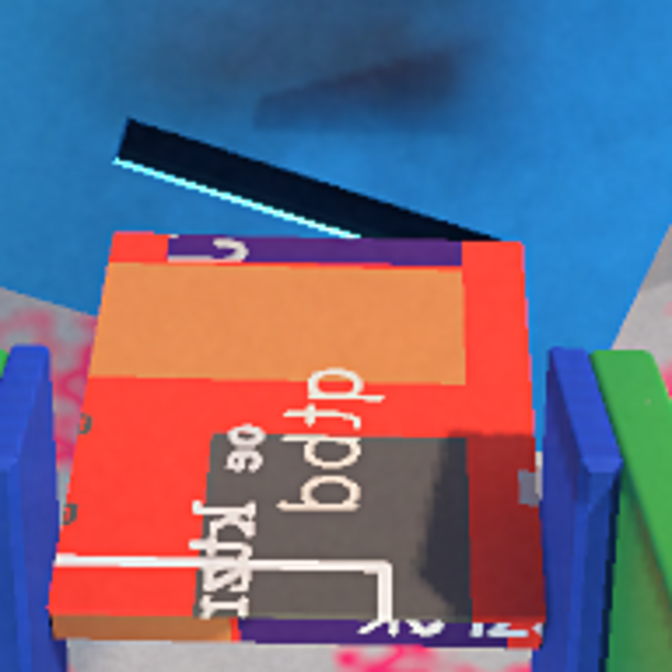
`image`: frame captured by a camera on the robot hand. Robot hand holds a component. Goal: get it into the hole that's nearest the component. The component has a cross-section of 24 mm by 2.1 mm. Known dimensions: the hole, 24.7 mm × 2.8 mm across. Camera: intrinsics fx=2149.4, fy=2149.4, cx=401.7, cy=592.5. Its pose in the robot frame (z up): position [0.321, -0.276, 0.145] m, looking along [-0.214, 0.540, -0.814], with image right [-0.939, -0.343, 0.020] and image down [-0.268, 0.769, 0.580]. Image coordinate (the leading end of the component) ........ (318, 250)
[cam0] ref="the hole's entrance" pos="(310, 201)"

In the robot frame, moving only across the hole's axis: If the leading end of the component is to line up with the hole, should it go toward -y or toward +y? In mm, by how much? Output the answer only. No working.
2.1 mm +y
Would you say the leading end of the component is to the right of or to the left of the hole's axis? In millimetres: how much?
0.6 mm right
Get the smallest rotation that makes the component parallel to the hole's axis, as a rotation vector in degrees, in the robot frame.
[8, 2, 0]
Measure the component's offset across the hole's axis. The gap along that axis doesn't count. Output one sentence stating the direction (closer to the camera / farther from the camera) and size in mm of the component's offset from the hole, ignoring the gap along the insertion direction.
The component is 2.0 mm closer to the camera.
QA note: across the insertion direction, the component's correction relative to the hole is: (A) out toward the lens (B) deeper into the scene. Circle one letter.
B
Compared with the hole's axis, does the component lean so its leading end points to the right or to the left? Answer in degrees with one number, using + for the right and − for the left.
+1
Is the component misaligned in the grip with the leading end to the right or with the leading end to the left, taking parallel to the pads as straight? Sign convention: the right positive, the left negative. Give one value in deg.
+2
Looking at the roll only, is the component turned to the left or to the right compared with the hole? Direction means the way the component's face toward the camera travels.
left
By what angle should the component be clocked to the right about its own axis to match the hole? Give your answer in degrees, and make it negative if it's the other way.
+19
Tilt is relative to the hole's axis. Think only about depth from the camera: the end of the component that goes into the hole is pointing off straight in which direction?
Toward the camera
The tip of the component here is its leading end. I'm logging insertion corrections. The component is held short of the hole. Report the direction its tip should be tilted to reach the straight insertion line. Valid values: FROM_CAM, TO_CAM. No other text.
FROM_CAM
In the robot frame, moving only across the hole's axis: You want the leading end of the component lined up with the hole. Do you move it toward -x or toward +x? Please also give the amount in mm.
0.0 mm
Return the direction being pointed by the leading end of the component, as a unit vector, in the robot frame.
[0.03, -0.14, -0.99]
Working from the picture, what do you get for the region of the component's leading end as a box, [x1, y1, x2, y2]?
[113, 230, 522, 269]
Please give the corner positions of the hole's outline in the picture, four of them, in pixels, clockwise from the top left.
(128, 120), (498, 241), (482, 278), (116, 160)
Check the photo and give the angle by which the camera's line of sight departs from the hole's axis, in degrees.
25
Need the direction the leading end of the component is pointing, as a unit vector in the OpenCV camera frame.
[0.00, -0.69, 0.72]
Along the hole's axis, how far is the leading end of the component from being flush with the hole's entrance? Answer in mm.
10.9 mm
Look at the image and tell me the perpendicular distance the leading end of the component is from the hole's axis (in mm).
2.1
